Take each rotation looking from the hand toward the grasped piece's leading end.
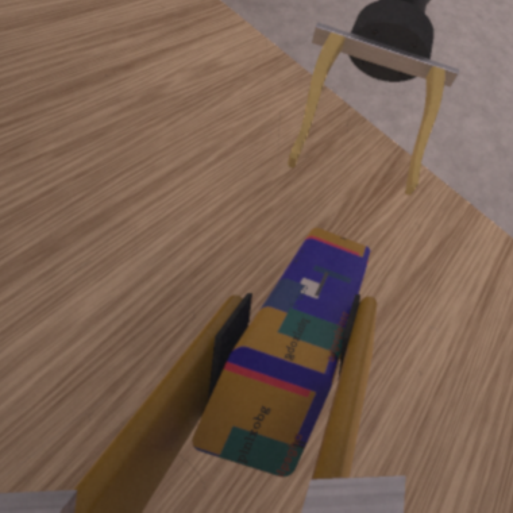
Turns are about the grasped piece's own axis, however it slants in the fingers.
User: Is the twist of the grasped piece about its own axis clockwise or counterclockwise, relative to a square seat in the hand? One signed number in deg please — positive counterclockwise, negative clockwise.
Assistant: -19.1
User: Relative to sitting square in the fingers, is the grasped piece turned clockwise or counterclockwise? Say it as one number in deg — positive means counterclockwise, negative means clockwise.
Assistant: -19.1
